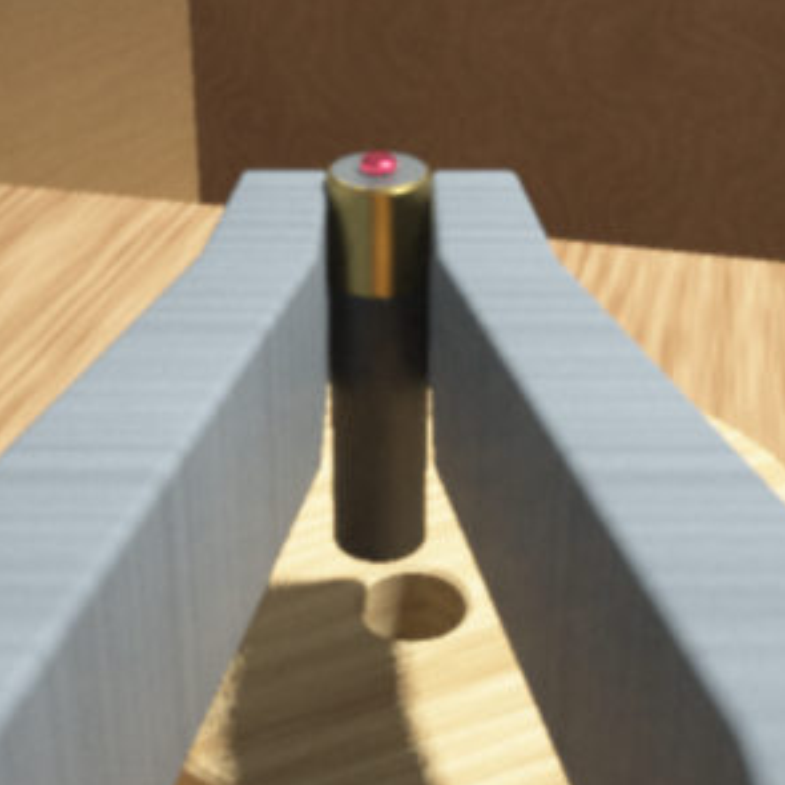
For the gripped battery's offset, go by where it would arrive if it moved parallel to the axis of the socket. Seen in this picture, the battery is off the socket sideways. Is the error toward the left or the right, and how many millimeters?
Toward the left, 3.8 mm
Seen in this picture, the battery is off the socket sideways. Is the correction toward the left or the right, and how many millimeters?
Toward the right, 3.8 mm
